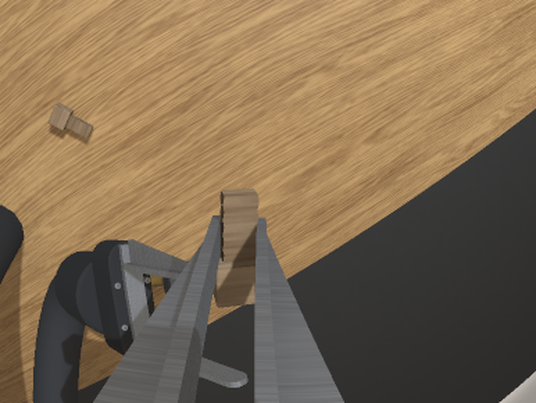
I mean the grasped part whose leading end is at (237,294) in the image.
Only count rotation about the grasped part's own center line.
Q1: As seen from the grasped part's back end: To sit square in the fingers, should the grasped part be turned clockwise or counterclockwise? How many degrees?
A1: Clockwise, 15 degrees
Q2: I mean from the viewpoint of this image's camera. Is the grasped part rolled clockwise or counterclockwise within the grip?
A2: Counterclockwise
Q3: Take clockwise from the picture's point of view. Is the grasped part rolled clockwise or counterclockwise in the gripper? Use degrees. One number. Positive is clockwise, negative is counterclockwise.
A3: -15
